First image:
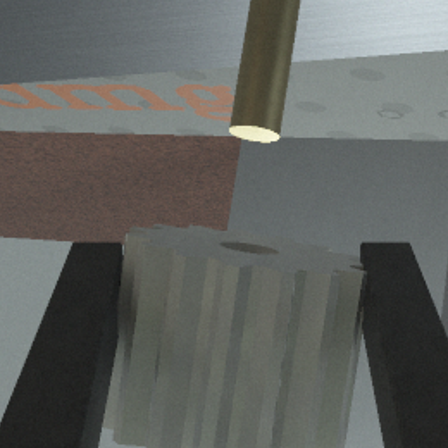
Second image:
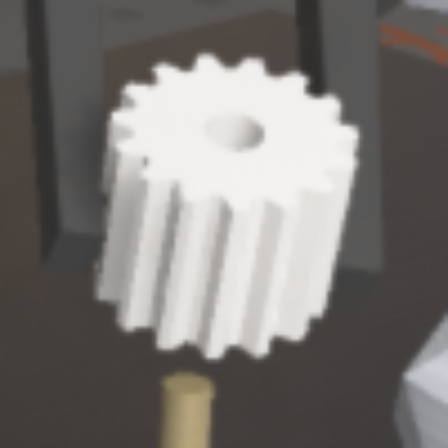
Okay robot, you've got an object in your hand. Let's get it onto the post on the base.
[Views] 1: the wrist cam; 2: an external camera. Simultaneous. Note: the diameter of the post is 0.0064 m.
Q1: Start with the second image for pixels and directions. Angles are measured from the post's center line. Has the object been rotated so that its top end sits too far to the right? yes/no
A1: yes
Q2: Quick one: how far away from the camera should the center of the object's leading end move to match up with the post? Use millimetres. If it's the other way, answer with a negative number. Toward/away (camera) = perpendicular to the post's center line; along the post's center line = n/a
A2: -0.4
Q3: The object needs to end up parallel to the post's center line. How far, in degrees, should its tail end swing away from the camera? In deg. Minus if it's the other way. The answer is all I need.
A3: 19.1
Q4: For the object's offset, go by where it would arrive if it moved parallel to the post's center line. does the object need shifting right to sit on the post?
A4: no
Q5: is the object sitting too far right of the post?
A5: yes
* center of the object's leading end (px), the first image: (249, 248)
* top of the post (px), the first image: (254, 133)
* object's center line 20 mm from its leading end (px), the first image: (226, 406)
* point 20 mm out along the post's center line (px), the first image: (229, 290)
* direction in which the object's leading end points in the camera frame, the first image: [0.14, -0.98, -0.12]
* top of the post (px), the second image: (187, 383)
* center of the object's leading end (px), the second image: (208, 279)
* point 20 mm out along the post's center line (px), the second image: (198, 238)
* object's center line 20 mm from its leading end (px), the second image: (230, 156)
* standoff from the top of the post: 14.4 mm
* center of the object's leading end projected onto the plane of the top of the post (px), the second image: (200, 383)
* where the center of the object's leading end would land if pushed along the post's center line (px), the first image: (267, 135)
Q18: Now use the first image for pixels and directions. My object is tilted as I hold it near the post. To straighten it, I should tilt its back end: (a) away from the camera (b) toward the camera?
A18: b
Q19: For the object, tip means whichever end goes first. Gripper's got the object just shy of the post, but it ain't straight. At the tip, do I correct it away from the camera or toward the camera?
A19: Away
